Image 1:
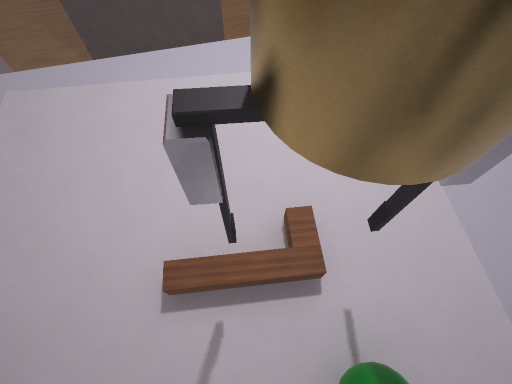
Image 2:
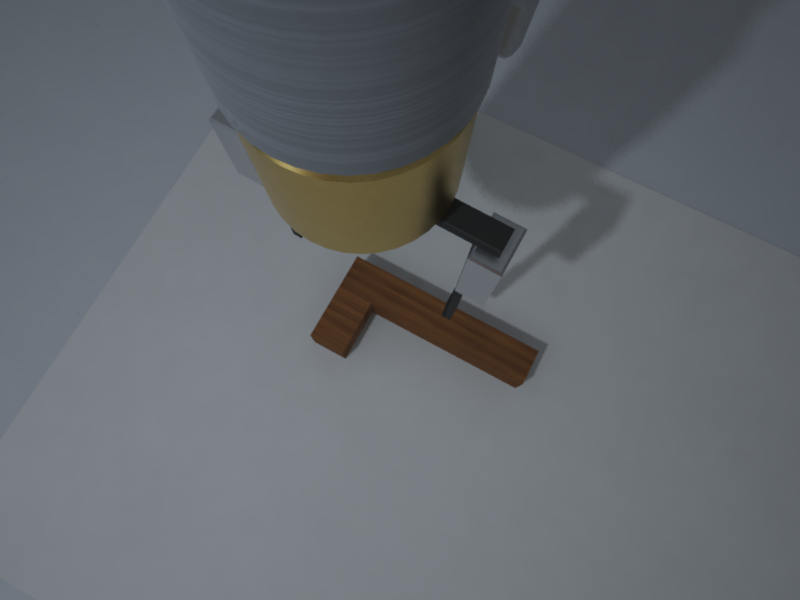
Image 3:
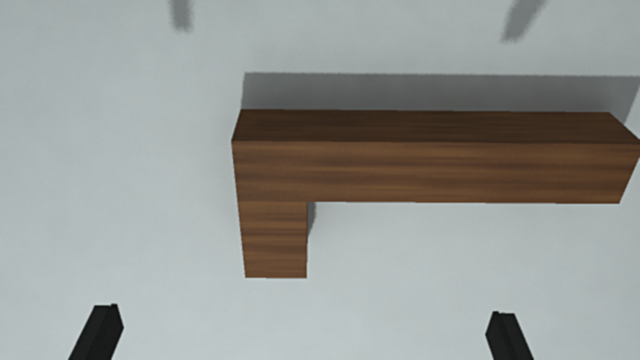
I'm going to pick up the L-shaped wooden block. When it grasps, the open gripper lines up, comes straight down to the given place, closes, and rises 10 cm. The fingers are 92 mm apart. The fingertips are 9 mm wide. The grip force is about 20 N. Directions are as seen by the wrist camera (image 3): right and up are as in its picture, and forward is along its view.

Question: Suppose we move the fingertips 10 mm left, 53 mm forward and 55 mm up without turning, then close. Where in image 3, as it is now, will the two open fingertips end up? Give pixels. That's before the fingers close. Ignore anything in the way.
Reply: [154, 119] and [411, 126]

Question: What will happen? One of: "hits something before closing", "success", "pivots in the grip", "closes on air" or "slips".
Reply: hits something before closing
